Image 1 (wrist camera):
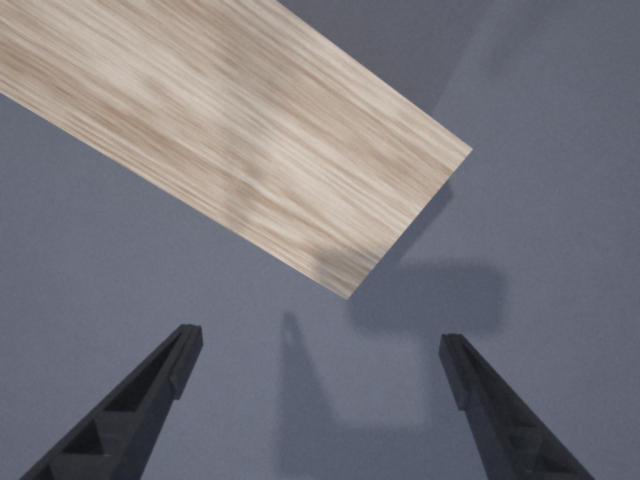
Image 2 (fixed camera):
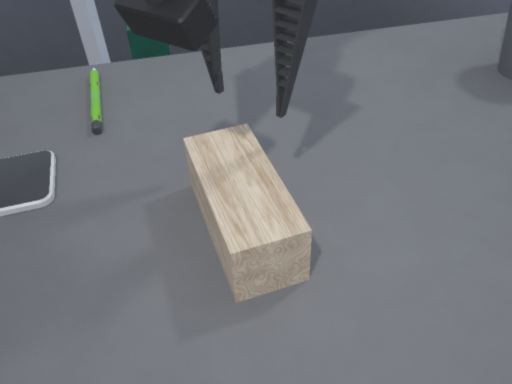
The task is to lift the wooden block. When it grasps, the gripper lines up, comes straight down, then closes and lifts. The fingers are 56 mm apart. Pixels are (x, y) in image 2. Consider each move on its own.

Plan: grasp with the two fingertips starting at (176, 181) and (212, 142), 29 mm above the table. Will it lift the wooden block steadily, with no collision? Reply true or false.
false

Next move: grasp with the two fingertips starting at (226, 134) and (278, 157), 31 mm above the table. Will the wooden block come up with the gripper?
No.
